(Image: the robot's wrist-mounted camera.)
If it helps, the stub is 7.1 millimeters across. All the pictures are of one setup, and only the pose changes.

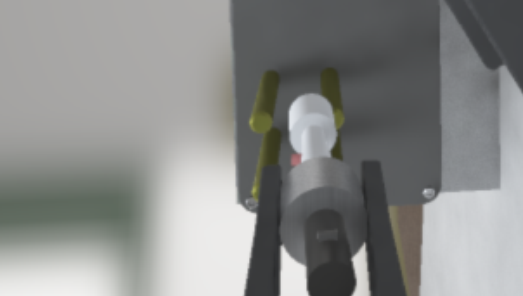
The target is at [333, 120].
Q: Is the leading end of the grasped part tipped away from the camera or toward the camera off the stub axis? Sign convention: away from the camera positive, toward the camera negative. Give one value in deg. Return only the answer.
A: -4.4
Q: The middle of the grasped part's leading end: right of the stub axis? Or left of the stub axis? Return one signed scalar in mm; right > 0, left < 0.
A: -6.7

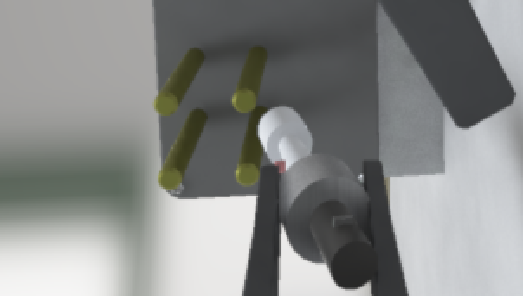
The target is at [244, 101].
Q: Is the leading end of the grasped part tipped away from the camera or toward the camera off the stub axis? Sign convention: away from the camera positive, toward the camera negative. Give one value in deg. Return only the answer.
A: 5.2
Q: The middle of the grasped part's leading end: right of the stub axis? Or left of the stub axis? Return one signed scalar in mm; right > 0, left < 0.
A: 11.7

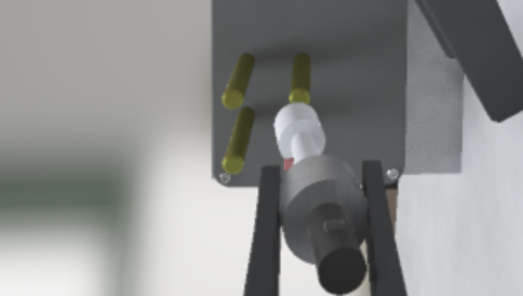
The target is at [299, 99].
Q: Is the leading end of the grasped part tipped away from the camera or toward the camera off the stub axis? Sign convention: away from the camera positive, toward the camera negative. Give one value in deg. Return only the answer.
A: 0.6
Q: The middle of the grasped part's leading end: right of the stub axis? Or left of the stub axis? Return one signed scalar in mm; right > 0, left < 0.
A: -0.6

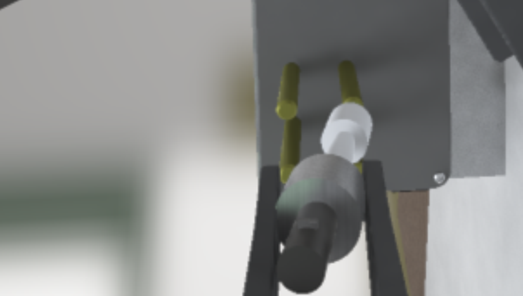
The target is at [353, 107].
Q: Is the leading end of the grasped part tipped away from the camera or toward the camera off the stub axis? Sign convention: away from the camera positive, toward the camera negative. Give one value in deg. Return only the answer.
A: 1.9
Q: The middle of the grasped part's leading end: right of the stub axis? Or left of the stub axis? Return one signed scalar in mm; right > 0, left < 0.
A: -1.7

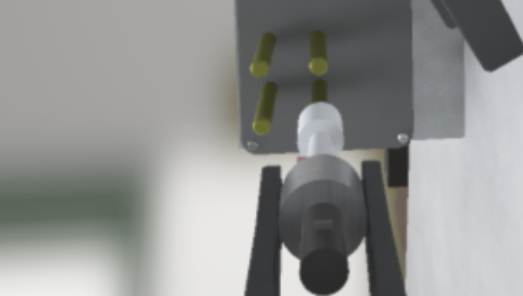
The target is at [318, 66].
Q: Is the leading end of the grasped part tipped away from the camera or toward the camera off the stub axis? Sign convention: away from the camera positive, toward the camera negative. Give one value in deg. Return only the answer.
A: 0.0
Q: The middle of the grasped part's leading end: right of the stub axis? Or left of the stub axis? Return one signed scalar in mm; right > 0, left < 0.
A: 0.0

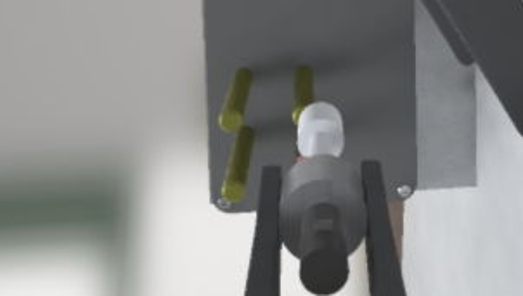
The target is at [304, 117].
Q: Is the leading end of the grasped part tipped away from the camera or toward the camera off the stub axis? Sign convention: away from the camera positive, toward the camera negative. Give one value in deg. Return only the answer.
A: 0.0
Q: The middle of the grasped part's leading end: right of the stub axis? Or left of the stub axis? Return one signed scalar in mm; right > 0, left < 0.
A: 4.8

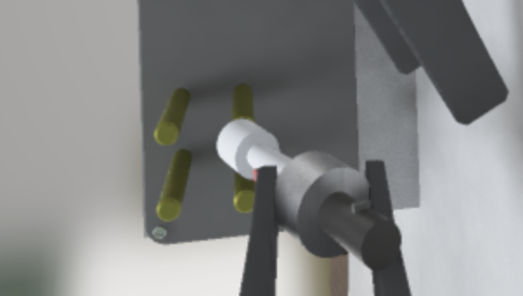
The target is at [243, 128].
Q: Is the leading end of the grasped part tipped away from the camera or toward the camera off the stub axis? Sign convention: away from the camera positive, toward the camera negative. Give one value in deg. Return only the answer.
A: -0.3
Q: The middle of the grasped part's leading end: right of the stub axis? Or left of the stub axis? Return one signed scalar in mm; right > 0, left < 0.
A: -1.4

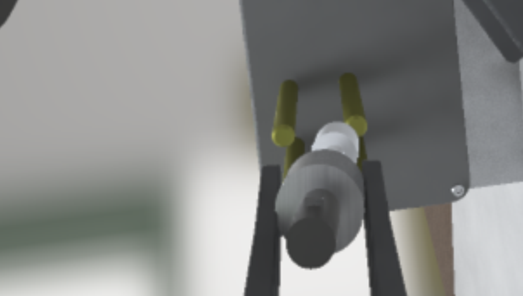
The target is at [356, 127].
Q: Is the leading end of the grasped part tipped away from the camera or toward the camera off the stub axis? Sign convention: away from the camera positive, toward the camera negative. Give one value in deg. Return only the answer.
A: 9.5
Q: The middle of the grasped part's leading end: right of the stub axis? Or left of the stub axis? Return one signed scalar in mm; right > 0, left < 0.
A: -6.3
